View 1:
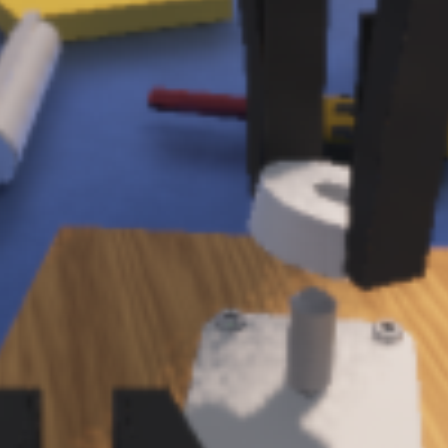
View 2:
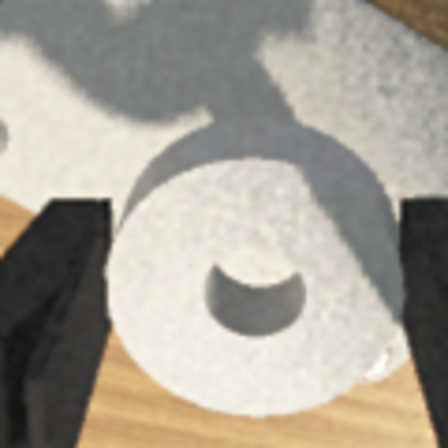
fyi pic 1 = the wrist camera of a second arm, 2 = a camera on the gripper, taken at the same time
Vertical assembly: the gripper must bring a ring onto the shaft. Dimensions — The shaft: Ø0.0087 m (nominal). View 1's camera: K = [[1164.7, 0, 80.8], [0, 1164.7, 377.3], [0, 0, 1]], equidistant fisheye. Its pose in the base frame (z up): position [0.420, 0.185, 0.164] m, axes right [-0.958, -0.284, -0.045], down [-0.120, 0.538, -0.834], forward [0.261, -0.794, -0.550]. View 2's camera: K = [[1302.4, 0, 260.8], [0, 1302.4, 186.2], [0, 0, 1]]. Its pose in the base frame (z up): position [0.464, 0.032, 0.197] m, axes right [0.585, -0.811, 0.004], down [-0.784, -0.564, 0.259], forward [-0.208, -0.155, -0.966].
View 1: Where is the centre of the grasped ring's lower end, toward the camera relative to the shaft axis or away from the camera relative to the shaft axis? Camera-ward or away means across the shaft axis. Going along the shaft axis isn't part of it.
Toward
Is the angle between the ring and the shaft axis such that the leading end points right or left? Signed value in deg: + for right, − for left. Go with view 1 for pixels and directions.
-11.3
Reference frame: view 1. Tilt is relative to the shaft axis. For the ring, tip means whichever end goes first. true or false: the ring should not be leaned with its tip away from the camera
false
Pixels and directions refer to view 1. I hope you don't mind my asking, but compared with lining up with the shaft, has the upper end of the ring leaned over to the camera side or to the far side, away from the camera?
Far side
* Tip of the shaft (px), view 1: (314, 294)
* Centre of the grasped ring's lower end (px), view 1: (327, 244)
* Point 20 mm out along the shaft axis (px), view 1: (320, 190)
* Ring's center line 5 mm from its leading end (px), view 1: (334, 217)
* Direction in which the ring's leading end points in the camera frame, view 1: [-0.16, 0.84, 0.52]
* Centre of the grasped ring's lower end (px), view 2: (259, 244)
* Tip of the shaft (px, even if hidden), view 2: (290, 212)
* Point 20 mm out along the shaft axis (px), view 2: (296, 273)
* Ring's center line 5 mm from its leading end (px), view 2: (256, 269)
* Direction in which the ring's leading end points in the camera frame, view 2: [0.04, -0.45, 0.89]
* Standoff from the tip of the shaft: 11.5 mm
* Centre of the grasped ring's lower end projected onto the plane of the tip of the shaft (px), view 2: (258, 211)
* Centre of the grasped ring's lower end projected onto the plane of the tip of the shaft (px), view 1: (323, 303)
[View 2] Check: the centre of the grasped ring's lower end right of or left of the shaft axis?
Left
